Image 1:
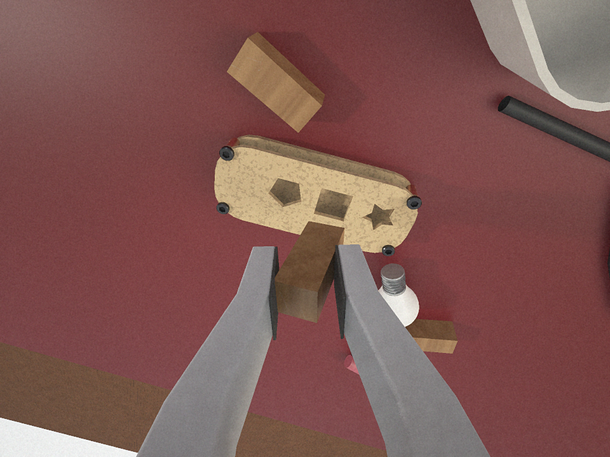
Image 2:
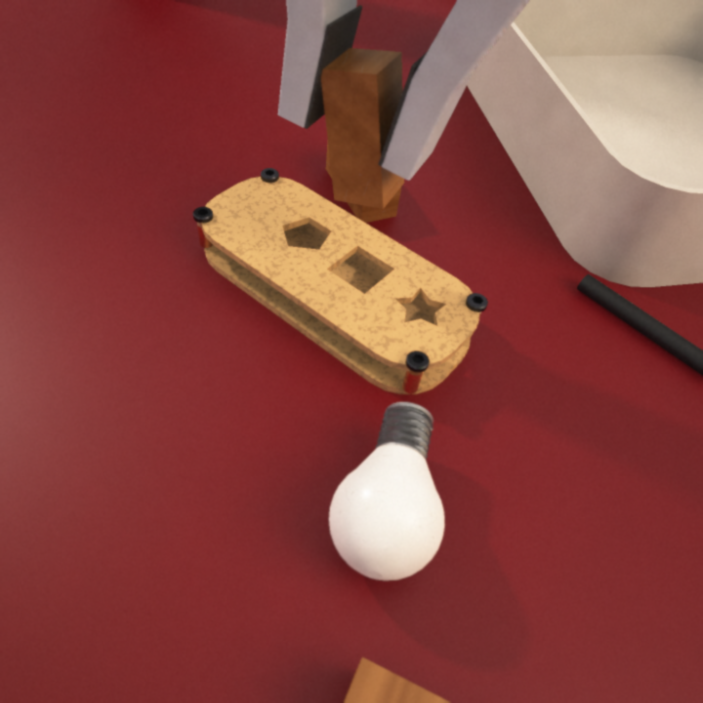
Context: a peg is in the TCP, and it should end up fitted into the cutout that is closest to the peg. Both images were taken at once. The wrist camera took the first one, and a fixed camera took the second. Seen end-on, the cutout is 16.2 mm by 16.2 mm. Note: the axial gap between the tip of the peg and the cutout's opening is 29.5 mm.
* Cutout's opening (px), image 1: (332, 205)
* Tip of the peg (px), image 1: (325, 239)
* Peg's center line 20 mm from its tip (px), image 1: (311, 269)
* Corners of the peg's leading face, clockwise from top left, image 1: (308, 221), (344, 227), (342, 256), (308, 249)
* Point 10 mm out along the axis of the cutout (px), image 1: (331, 216)
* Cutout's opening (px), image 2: (360, 268)
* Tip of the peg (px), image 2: (369, 191)
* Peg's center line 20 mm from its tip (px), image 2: (365, 126)
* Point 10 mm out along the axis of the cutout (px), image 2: (364, 246)
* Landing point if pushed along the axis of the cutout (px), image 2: (359, 263)
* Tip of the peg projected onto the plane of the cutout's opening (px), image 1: (330, 201)
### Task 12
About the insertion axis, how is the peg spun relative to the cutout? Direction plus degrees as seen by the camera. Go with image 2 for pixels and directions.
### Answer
CCW 13.6°
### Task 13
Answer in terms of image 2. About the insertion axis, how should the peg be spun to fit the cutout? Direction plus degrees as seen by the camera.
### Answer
CW 13.6°
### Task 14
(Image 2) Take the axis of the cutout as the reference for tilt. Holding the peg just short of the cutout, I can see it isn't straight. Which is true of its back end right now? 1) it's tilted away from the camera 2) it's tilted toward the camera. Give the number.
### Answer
1
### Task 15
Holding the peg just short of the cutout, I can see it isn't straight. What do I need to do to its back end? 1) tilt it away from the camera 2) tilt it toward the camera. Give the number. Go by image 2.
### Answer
2
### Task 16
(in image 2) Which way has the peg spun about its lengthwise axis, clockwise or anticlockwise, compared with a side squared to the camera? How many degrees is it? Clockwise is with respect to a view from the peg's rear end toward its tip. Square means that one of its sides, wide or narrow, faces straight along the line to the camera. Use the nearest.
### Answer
26.7° clockwise
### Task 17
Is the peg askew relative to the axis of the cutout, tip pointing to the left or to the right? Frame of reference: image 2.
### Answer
Right
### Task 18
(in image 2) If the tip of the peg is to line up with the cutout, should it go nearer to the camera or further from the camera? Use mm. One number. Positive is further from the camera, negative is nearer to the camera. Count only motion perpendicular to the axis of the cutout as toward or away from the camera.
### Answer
-2.5
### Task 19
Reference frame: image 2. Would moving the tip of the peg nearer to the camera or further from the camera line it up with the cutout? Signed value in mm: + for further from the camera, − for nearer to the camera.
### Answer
-2.5
